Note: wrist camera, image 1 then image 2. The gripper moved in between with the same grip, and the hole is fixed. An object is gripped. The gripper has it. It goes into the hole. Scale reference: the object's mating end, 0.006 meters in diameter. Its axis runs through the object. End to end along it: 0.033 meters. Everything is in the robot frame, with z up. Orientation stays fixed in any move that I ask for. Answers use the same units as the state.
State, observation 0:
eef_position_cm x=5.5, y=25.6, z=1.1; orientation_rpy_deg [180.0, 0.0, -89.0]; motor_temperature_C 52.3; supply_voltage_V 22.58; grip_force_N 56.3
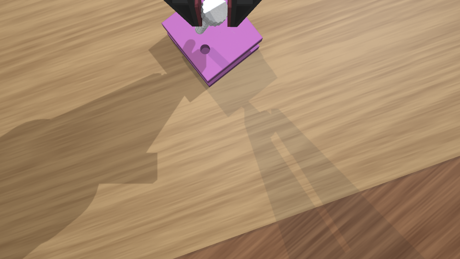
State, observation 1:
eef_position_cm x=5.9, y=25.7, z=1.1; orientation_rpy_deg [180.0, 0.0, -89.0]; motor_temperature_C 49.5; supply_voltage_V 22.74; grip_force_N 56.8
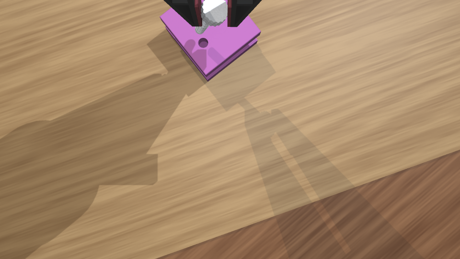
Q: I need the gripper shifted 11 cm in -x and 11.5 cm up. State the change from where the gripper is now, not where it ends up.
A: x=-11.0, y=0.0, z=11.5
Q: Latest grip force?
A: 56.8 N
